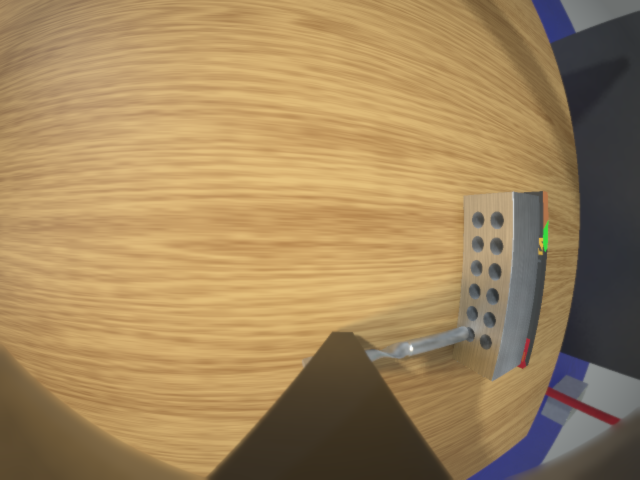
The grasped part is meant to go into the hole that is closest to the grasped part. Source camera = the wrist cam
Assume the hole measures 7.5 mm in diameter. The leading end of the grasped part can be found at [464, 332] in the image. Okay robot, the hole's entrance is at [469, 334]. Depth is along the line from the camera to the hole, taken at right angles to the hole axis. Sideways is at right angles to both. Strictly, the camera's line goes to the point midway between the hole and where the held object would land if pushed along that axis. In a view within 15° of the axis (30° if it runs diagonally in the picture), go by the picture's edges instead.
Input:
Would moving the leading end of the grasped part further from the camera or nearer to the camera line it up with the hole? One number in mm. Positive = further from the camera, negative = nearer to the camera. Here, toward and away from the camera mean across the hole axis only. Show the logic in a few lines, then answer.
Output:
Leading end at [464, 332], hole at [469, 334]
Gap along the axis ≈ 0.2 mm
Pushed straight in, it lands at [464, 332]
Its miss has a component of 3.7 px further from the camera
Scale that way ≈ 1.42 px/mm
Offset = 3.7 / 1.42 = 2.6 mm
Final answer: -2.6
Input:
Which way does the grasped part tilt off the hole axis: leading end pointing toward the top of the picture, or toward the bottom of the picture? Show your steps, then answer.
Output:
Leading end at [464, 332]
50 mm back along its center line: [376, 355]
If it were straight, that would be at [377, 359]
The difference has a component of 4.0 px toward the top of the picture
At about 2.42 px/mm, that's 4.0 / 2.42 = 1.7 mm
Its back end leans asin(1.7 / 50) = 2° that way, so its leading end points toward the bottom of the picture
Final answer: down
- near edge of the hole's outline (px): [474, 332]
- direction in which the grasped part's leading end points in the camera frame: [0.95, 0.00, 0.30]
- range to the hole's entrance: 13.7 cm
